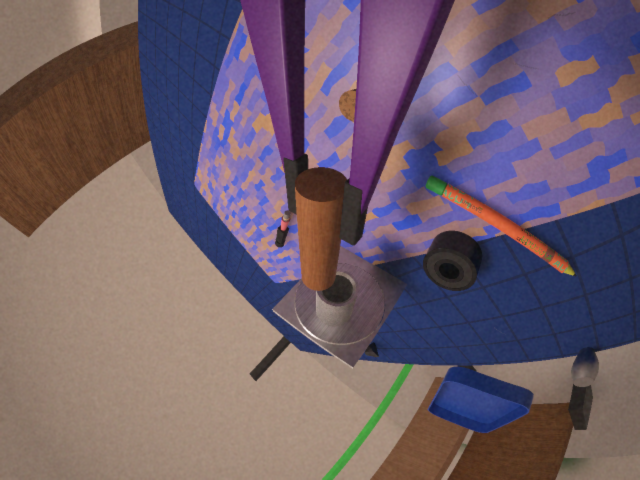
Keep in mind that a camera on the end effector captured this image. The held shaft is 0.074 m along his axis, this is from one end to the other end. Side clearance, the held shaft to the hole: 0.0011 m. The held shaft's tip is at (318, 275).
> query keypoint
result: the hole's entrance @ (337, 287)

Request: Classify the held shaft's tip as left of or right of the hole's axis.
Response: Left
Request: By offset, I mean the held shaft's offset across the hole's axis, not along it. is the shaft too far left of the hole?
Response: yes
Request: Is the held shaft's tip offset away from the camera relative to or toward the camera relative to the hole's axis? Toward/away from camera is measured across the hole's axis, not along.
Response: Toward
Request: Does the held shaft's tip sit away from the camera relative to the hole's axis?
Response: No
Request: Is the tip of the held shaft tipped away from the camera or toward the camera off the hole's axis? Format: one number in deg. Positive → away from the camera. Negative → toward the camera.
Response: 3
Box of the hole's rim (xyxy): [321, 273, 353, 301]
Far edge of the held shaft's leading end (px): (320, 261)
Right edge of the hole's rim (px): (353, 288)
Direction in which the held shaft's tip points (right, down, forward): [-0.02, 0.60, 0.80]
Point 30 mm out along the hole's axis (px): (340, 264)
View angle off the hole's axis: 29°
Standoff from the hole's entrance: 29.1 mm
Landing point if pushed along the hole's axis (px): (318, 296)
